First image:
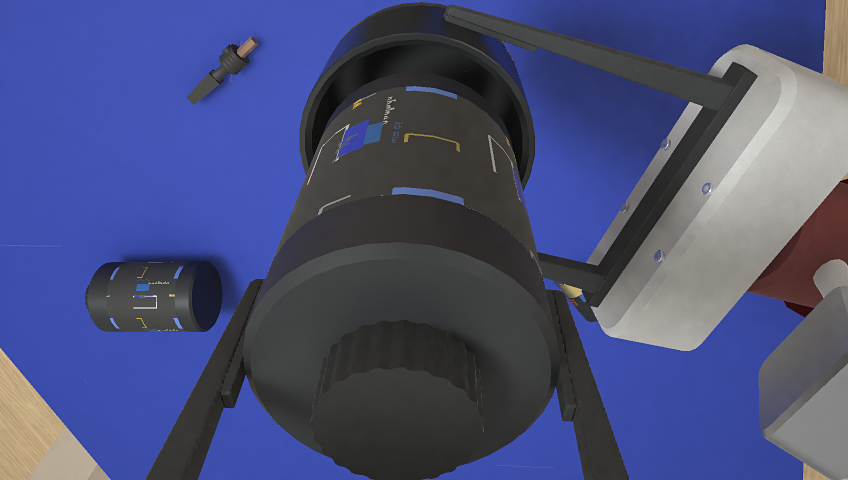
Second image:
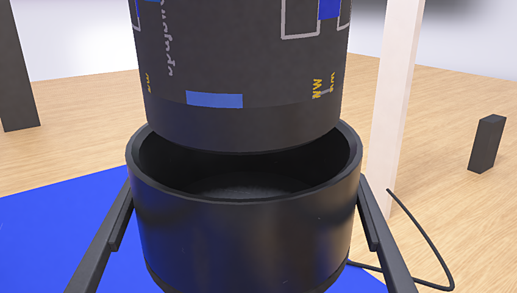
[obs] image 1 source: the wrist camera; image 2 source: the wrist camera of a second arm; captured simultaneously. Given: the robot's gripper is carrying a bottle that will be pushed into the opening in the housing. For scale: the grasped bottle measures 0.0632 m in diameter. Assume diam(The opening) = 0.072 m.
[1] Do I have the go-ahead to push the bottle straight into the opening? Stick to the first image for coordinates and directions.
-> Yes. It's lined up and straight, so push it straight in.
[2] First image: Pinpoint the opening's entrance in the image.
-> (416,153)
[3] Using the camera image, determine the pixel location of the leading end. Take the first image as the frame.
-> (416,165)
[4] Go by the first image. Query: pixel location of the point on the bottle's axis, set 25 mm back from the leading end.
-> (413,203)
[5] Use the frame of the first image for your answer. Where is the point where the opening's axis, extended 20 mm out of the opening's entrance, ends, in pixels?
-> (414,180)
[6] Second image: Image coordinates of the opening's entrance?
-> (245,136)
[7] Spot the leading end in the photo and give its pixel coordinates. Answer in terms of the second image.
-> (244,113)
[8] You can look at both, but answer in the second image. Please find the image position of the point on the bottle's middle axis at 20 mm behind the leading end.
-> (243,53)
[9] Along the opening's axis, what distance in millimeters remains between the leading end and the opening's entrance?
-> 9 mm
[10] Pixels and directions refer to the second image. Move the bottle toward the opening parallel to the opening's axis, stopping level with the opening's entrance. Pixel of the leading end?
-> (244,136)
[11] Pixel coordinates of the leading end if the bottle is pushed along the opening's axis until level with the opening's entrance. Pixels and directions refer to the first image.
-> (417,153)
